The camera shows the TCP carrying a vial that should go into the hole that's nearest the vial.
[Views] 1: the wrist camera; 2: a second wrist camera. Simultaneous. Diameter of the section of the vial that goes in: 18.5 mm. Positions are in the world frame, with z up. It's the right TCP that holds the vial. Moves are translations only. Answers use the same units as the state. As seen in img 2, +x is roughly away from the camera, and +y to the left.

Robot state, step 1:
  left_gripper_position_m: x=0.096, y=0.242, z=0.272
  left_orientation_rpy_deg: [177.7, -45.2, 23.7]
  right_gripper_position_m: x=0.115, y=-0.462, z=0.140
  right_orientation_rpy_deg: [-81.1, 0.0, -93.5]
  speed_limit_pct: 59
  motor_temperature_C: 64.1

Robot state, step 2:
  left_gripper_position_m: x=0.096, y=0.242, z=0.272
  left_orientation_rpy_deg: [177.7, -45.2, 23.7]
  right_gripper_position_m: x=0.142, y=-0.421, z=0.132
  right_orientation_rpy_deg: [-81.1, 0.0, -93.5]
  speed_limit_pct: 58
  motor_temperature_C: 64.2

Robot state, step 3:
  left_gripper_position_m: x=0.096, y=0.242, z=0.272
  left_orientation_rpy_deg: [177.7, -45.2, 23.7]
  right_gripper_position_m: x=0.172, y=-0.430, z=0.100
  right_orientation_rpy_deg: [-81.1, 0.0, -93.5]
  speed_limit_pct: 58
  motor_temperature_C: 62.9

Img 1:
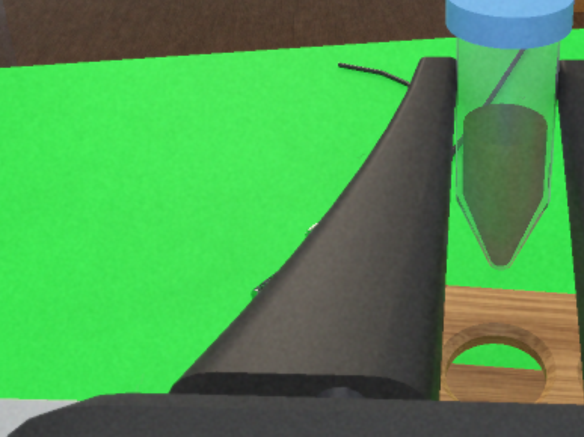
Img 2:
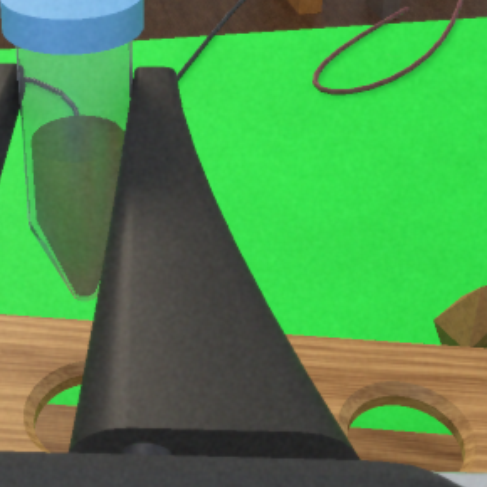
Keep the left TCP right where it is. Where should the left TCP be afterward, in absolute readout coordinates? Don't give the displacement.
x=0.096, y=0.242, z=0.272

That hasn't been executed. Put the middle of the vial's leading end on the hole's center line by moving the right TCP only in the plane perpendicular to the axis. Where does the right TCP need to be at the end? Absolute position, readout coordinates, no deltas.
x=0.172, y=-0.430, z=0.100

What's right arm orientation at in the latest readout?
[-81.1, 0.0, -93.5]
